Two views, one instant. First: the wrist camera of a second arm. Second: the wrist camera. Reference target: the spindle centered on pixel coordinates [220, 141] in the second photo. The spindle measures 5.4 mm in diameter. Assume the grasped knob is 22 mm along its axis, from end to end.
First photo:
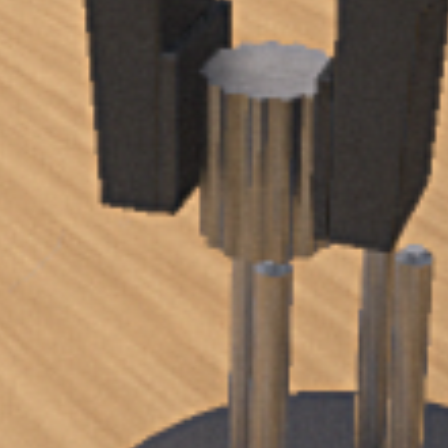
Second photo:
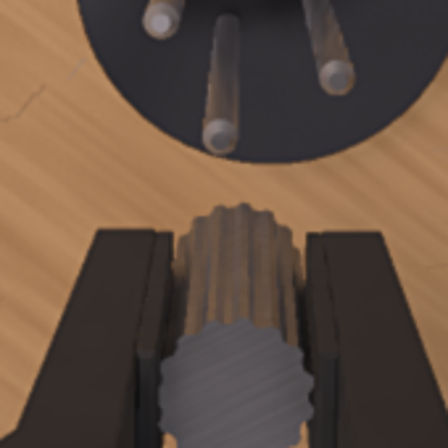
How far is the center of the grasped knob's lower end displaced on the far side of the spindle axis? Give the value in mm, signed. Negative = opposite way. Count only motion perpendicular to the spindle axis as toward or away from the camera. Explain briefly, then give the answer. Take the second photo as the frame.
The second photo: leading end at [237, 265], spindle at [220, 141]
The first photo: leading end at [269, 229], spindle at [274, 258]
Let g be the gap along the axis, d the offset away from the second photo's camera, and s the offset to the right in the second photo
s ≈ 3.2 mm
In the second photo it looks 15.4 mm out along the axis: 0.43 g + 0.9 d - 0.02 s = 15.4
In the first photo it looks 3.7 mm out along the axis: 0.88 g - 0.45 d - 0.15 s = 3.7
Solving: g = 10.9 mm, d = 12.0 mm
Final answer: 12.0
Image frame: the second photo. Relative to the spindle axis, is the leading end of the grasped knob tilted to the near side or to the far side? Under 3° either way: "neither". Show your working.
Leading end at [237, 265]
20 mm back along its center line: [234, 378]
If it were straight, that would be at [235, 374]
The difference has a component of 4.1 px to the far side
At about 8.74 px/mm, that's 4.1 / 8.74 = 0.5 mm
Its rear end leans asin(0.5 / 20) = 1° that way, so its leading end points to the near side
Final answer: neither
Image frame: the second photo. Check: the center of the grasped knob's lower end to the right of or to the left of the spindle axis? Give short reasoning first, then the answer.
Leading end at [237, 265], spindle at [220, 141]
Gap along the axis ≈ 10.9 mm
Pushed straight on, it lands at [238, 220]
Its miss has a component of 21.2 px right
Scale that way ≈ 6.62 px/mm
Offset = 21.2 / 6.62 = 3.2 mm
Final answer: right
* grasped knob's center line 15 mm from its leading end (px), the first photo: [271, 123]
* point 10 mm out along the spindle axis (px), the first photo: [276, 192]
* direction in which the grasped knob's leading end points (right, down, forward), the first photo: [-0.04, 0.93, 0.36]
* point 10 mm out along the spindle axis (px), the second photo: [217, 175]
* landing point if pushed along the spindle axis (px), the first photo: [266, 304]
